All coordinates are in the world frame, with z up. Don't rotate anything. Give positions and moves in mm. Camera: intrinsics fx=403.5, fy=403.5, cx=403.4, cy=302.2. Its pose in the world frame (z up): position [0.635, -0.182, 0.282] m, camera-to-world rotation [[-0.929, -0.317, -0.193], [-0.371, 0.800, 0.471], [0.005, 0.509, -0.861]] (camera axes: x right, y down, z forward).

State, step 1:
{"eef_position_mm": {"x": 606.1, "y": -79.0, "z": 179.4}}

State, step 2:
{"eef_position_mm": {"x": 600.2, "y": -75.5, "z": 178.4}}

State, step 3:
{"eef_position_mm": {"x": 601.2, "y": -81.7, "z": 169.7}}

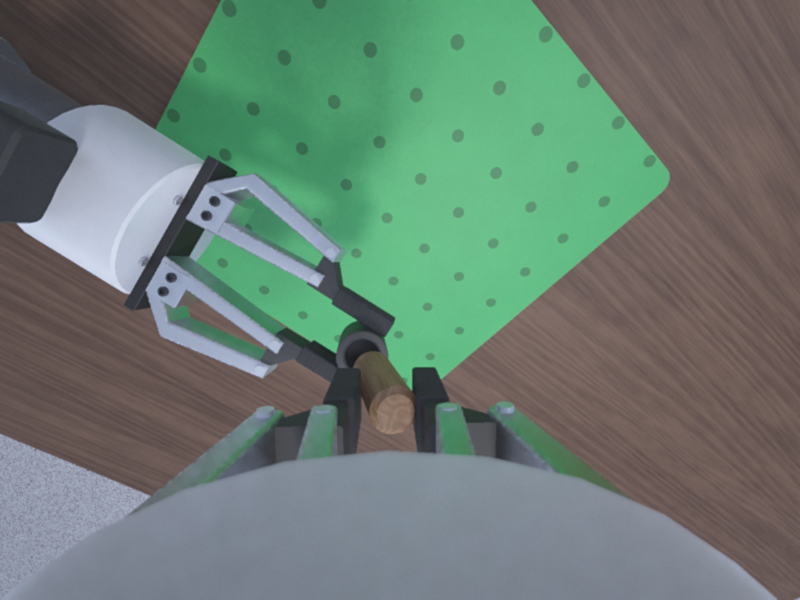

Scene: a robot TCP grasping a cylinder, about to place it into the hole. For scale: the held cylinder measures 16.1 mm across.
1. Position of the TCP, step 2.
{"x": 600.2, "y": -75.5, "z": 178.4}

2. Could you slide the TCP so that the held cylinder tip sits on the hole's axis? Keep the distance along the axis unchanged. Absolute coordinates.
{"x": 604.2, "y": -79.0, "z": 170.7}
